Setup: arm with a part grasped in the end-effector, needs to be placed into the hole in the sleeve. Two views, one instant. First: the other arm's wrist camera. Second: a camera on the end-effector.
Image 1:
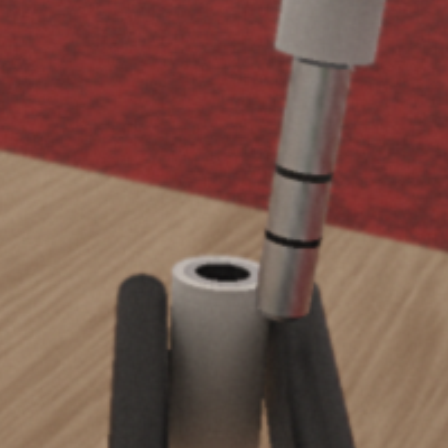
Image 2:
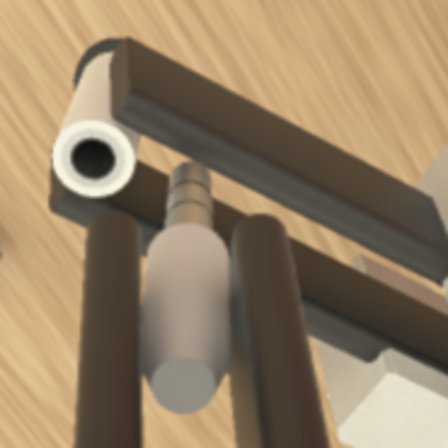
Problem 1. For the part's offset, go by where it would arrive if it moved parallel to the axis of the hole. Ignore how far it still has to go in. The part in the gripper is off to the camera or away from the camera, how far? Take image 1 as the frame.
To the camera, 13 mm.

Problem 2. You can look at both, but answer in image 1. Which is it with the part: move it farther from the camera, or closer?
Move it farther from the camera, 13 mm.

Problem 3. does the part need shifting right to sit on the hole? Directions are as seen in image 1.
no

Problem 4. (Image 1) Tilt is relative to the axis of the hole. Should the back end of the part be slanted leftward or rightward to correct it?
It should be slanted leftward.

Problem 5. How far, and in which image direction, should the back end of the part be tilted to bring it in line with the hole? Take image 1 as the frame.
5° to the left
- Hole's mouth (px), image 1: (222, 272)
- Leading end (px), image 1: (279, 313)
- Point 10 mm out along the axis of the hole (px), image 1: (227, 195)
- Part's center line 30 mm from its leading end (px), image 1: (324, 53)
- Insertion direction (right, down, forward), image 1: [-0.04, 0.96, 0.27]
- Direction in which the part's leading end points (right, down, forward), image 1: [-0.13, 0.95, 0.27]
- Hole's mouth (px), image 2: (93, 158)
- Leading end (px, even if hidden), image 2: (190, 178)
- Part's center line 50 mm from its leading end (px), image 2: (185, 333)
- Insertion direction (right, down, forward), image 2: [0.11, -0.37, 0.92]
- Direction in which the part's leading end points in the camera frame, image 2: [0.06, -0.31, 0.95]
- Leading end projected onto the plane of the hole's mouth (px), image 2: (190, 177)
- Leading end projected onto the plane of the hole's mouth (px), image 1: (279, 316)

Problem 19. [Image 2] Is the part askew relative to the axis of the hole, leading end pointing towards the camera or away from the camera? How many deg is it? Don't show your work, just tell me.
Away, 5°

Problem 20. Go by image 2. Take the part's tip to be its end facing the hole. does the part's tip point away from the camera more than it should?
yes
